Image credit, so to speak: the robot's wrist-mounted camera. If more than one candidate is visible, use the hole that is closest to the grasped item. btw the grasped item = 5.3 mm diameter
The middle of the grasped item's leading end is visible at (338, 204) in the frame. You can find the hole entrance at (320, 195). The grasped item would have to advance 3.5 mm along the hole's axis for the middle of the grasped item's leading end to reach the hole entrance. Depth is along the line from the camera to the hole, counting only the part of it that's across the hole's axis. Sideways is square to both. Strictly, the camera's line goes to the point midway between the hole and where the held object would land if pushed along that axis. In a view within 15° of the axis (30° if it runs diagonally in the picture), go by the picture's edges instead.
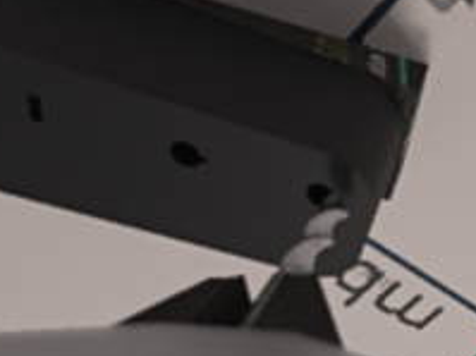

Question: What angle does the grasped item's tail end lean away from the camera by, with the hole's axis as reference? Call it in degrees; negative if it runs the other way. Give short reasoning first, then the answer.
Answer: If it were straight, the grasped item would be seen about 34° from end-on
It's seen about 24° from end-on
Its tail end leans 34 - 24 = 10° towards the camera, so its leading end points away from the camera
Answer: -10
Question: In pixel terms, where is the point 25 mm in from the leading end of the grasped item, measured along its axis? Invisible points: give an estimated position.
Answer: (305, 257)
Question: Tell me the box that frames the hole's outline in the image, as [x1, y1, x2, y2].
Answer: [305, 183, 334, 207]
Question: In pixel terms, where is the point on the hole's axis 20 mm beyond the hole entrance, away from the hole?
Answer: (291, 252)
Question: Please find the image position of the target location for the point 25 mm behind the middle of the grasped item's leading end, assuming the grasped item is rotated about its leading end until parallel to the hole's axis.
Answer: (303, 281)
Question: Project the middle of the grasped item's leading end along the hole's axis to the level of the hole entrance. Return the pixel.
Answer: (342, 195)
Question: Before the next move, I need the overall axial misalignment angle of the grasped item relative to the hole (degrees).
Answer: 11°
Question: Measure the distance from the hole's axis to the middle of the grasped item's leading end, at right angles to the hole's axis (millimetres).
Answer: 4.4 mm
